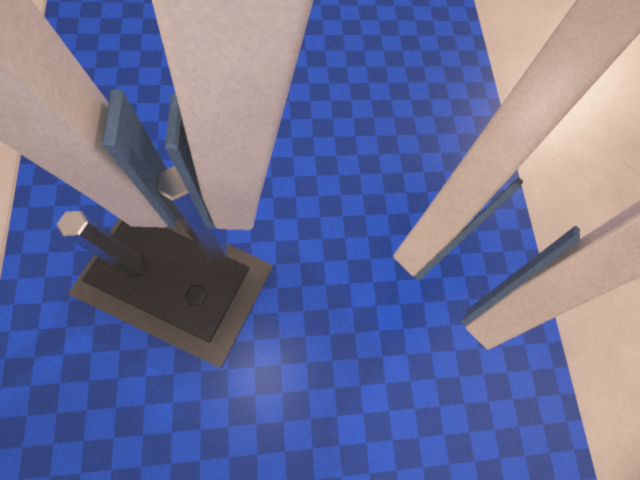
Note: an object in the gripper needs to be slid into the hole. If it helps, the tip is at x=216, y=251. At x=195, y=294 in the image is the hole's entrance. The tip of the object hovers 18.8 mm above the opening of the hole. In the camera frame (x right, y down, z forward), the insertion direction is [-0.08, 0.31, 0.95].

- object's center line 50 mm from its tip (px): x=178, y=189
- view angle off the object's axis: 17.1°
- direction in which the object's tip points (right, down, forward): [-0.10, 0.28, 0.95]
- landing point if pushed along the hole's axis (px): x=224, y=265
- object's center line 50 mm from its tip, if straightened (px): x=176, y=182
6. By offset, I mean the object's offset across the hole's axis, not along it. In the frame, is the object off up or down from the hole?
up
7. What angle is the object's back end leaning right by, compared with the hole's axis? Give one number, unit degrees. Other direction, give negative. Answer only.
0.7
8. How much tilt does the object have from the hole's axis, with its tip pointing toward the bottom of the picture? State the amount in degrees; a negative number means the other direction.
-1.6
